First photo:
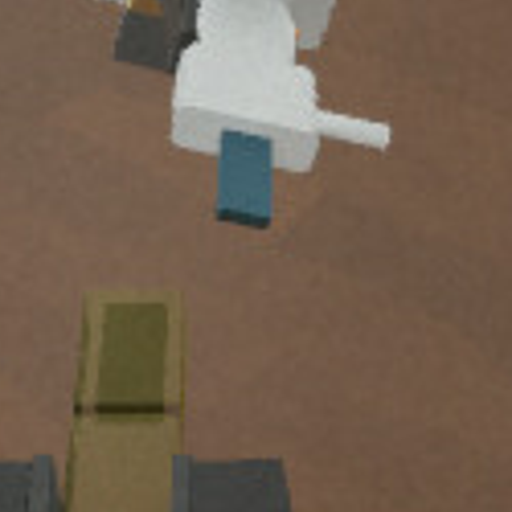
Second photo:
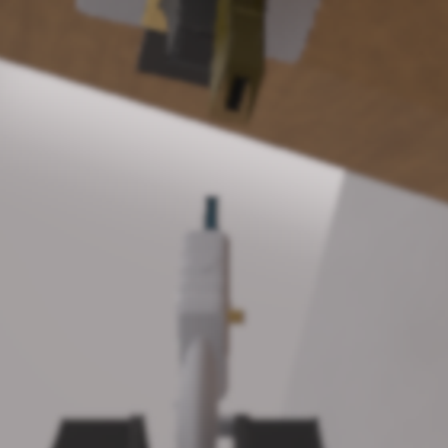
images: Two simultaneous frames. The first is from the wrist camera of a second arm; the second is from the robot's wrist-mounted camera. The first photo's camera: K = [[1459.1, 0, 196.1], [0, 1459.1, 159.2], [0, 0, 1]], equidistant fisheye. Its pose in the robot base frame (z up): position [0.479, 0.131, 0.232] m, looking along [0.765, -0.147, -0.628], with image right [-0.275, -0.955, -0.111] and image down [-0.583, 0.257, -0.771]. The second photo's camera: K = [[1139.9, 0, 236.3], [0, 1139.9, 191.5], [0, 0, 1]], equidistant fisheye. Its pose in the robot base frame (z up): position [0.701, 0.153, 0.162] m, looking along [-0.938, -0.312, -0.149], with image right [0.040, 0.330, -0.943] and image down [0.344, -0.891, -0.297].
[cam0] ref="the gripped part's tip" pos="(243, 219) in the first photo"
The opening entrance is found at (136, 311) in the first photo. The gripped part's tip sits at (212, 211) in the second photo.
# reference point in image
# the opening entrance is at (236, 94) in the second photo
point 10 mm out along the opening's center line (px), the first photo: (142, 235)
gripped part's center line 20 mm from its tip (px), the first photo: (245, 93)
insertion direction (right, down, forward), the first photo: [-0.02, 0.60, -0.80]
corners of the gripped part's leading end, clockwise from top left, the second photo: (205, 194), (219, 194), (220, 227), (206, 227)
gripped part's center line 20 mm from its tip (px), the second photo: (204, 331)
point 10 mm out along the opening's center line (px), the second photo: (234, 140)
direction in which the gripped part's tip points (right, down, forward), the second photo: [0.03, -0.61, 0.79]
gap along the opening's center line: 11.9 mm
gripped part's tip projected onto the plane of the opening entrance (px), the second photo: (216, 153)
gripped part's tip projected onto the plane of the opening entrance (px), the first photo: (244, 308)

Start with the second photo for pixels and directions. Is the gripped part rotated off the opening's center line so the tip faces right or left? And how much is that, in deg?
0 degrees

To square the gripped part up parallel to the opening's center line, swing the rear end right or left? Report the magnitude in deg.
0 degrees

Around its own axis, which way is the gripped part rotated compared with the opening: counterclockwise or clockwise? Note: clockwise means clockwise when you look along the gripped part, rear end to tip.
counterclockwise

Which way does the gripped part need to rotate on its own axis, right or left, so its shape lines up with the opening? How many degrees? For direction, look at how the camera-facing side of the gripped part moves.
16 degrees right

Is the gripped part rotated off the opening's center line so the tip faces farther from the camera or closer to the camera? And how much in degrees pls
1 degree closer

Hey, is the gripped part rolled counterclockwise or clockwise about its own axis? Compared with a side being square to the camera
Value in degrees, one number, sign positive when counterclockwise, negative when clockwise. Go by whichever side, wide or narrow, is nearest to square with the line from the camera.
+5

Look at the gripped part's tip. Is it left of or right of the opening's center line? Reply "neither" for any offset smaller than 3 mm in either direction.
neither

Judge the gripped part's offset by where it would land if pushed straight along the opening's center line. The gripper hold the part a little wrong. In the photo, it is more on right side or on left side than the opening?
Left side

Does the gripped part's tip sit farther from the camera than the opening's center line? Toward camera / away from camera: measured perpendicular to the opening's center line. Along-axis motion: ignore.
yes

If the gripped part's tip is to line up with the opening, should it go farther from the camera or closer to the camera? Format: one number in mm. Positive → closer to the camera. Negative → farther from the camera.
+8.9
